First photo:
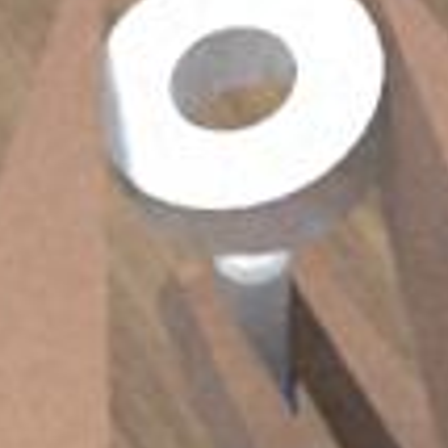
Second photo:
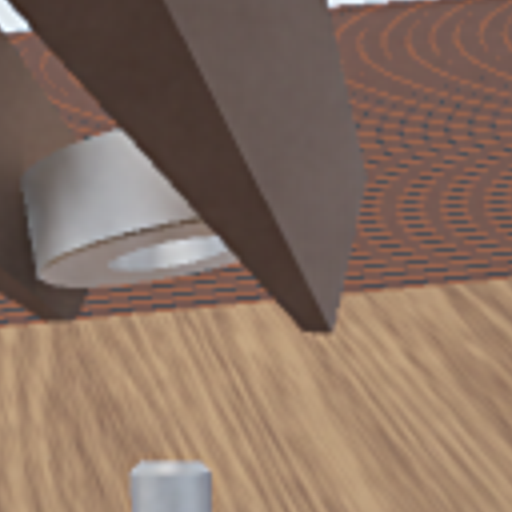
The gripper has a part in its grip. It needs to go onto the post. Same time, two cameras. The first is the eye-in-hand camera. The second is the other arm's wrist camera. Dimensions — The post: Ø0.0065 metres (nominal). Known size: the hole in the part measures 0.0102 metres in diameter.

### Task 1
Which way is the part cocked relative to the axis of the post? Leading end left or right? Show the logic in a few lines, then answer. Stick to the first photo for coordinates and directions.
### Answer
Leading end at (253, 135)
10 mm back along its center line: (226, 60)
If it were straight, that would be at (250, 56)
The difference has a component of 24.2 px left
At about 13.74 px/mm, that's 24.2 / 13.74 = 1.8 mm
Its rear end leans asin(1.8 / 10) = 10° that way, so its leading end points right
So: Right
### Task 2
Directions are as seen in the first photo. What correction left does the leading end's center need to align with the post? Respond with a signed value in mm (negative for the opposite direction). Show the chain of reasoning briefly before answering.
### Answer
Leading end at (253, 135), post at (251, 244)
Gap along the axis ≈ 16.4 mm
Pushed straight on, it lands at (256, 246)
Its miss has a component of 5.7 px right
Scale that way ≈ 11.76 px/mm
Offset = 5.7 / 11.76 = 0.5 mm
So: 0.5
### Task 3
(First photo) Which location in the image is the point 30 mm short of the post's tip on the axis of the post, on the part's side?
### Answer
(242, 23)
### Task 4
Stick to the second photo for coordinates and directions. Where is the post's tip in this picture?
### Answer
(171, 461)
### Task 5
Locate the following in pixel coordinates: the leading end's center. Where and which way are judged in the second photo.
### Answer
(172, 254)
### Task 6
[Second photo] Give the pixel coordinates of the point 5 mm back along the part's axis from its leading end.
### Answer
(161, 192)
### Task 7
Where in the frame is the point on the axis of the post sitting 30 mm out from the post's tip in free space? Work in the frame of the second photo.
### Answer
(166, 81)
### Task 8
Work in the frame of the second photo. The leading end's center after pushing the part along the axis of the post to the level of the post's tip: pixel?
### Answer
(175, 461)
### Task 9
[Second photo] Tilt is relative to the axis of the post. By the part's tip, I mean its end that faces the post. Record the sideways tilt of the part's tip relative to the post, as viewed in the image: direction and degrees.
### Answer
Right, 9°
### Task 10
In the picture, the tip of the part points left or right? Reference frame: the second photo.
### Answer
right
